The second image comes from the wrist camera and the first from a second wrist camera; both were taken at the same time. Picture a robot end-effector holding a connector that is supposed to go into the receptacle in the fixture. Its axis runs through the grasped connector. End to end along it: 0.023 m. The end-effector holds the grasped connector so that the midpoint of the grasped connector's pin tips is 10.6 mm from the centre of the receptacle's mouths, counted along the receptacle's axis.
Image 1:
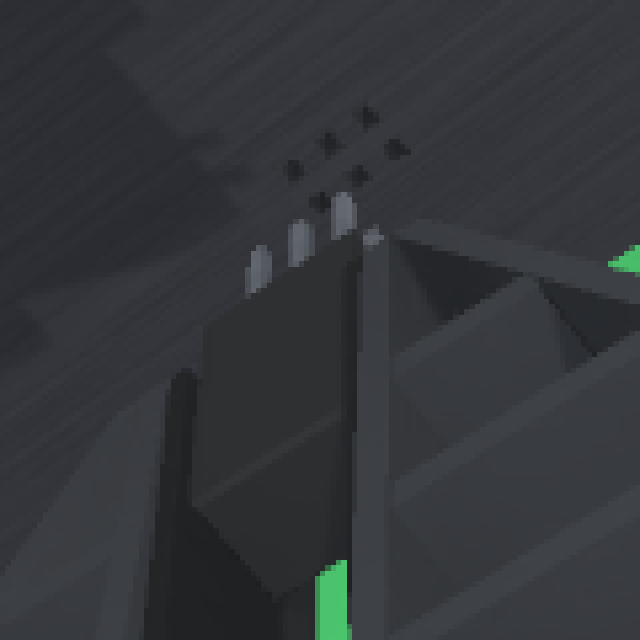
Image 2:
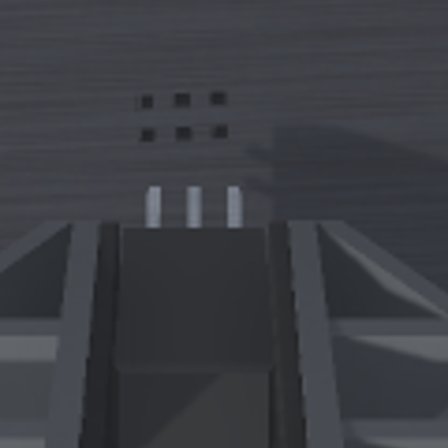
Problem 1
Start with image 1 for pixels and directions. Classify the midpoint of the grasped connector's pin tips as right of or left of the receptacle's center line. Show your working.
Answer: Tip at (316, 245), receptacle at (342, 161)
Gap along the axis ≈ 10.6 mm
Pushed straight in, it lands at (317, 151)
Its miss has a component of 24.9 px left
Scale that way ≈ 18.55 px/mm
Offset = 24.9 / 18.55 = 1.3 mm
Answer: left
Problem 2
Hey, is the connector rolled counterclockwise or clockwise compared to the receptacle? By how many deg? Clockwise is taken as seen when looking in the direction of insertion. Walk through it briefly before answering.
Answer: Across its tip, its midline runs from (269, 276) to (364, 215)
Matched to the receptacle, that would run from (271, 278) to (362, 212)
So it's rolled about 3° clockwise
Answer: clockwise, 3 degrees
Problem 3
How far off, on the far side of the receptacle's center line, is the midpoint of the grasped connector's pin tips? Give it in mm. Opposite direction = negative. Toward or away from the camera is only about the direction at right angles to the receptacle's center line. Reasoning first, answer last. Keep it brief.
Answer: Image 1: tip at (316, 245), receptacle at (342, 161)
Image 2: tip at (194, 209), receptacle at (183, 117)
Let g be the gap along the axis, d the offset away from image 1's camera, and s the offset to the right in image 1
s ≈ -1.3 mm
In image 1 it looks 4.2 mm out along the axis: 0.45 g + 0.89 d + 0.01 s = 4.2
In image 2 it looks 5.9 mm out along the axis: 0.45 g - 0.73 d - 0.52 s = 5.9
Solving: g = 10.6 mm, d = -0.6 mm
Answer: -0.6
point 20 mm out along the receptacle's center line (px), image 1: (344, 354)
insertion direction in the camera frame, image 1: [0.00, -0.34, 0.94]
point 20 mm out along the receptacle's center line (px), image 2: (181, 268)
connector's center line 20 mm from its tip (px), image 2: (194, 389)
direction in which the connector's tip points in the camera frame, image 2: [0.00, -0.34, 0.94]
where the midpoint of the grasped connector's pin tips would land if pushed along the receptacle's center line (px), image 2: (194, 134)
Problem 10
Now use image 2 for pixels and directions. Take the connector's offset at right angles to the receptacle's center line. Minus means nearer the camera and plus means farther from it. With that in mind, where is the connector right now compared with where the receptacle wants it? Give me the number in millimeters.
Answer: +1.3 mm
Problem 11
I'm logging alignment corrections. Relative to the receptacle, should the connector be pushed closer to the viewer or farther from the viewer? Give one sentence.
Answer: It should be pushed closer to the viewer.
